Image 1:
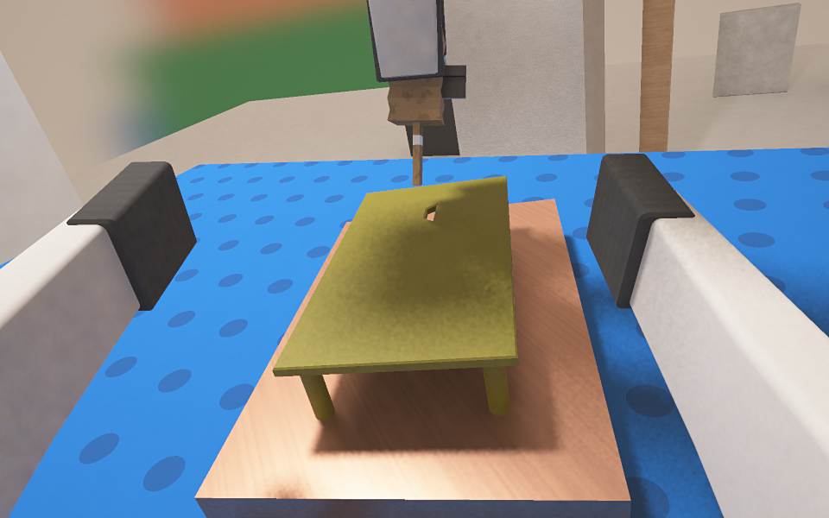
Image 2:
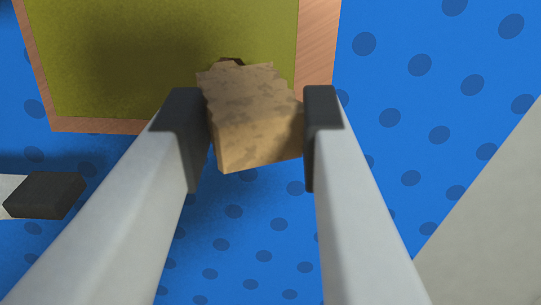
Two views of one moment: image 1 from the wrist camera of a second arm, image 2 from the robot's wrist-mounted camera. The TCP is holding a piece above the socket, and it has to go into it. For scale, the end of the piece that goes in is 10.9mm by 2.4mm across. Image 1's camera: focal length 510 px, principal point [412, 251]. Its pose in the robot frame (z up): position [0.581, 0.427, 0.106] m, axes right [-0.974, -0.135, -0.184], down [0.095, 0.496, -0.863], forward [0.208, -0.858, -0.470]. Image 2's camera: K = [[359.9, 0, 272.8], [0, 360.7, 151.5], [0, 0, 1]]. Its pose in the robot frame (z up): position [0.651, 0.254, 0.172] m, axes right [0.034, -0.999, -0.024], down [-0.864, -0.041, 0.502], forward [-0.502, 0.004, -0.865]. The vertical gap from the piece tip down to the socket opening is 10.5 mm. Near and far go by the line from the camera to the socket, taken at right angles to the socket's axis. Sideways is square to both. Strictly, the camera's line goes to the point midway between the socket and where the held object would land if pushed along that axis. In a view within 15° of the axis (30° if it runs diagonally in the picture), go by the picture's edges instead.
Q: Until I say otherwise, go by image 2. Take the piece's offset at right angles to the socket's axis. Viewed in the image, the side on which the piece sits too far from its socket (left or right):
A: Left
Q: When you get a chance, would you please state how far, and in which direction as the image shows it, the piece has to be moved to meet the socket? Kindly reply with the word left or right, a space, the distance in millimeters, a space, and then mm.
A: right 1.8 mm
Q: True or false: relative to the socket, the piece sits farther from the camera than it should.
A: False
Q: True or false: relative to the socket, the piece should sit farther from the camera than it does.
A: True
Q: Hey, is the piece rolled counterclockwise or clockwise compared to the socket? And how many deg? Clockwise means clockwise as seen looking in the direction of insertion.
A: 4° counterclockwise
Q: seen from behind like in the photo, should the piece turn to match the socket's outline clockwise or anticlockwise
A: clockwise
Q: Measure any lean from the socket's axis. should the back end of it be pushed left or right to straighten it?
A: left
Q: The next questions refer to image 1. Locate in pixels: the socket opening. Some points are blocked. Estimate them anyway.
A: [430, 212]
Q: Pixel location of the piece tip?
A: [417, 185]
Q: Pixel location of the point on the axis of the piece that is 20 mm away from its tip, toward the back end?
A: [417, 122]
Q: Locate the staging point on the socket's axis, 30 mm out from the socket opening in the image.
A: [413, 125]
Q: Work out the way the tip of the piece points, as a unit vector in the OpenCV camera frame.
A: [-0.01, 0.98, 0.18]
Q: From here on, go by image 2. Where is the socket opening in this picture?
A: [230, 62]
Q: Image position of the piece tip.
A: [223, 64]
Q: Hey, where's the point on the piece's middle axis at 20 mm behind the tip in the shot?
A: [237, 90]
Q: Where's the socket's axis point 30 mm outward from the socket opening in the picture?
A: [217, 90]
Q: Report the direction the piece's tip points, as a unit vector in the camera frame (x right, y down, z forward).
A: [-0.31, -0.60, 0.74]
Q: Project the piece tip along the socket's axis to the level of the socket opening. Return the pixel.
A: [227, 56]
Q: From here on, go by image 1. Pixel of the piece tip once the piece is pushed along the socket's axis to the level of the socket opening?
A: [422, 214]
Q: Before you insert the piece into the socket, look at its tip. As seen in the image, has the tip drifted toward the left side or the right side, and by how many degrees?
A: The left side, 11 degrees
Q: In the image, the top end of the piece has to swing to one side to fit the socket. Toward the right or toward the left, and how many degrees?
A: Toward the left, 11°
